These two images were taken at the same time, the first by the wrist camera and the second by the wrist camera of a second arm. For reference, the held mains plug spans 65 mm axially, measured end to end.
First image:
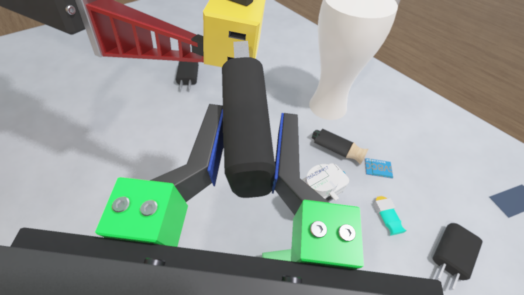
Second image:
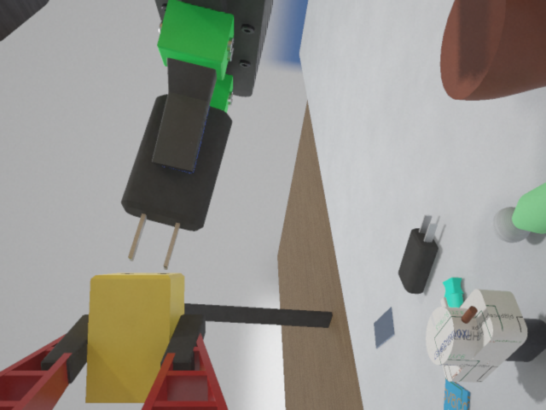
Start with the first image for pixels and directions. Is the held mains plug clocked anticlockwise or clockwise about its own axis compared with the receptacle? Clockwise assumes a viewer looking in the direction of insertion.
anticlockwise

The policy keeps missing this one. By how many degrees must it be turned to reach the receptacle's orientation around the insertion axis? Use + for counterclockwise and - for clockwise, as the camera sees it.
-10°

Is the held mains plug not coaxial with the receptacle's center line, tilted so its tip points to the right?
no

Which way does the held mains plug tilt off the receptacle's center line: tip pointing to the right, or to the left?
left

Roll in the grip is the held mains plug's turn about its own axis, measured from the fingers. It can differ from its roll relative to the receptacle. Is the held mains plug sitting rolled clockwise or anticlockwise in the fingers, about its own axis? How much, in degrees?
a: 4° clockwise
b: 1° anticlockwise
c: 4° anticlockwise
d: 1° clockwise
c

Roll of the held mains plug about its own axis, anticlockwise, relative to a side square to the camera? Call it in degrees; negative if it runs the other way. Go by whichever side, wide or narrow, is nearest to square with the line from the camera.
2

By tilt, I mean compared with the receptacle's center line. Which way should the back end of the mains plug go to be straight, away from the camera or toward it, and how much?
Toward the camera, 10 degrees.

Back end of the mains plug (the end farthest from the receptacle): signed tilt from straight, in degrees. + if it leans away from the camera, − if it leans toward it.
10°

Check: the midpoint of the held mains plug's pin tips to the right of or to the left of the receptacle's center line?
right

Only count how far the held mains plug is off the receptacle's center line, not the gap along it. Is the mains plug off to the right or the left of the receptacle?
It's off to the right.
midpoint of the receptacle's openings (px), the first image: (236, 48)
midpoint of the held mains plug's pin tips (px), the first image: (242, 53)
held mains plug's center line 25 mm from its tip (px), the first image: (245, 96)
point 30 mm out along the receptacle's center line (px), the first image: (224, 86)
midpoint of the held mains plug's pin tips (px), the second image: (147, 264)
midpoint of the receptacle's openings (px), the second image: (145, 273)
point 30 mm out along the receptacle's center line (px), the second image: (147, 189)
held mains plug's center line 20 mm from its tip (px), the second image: (163, 212)
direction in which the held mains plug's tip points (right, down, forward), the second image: [-0.22, 0.93, -0.31]
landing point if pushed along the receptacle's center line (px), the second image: (147, 273)
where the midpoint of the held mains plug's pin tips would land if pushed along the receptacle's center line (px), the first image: (243, 49)

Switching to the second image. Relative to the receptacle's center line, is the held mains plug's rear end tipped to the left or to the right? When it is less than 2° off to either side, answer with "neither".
right

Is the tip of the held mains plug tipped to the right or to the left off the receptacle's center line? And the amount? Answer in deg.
left, 15°
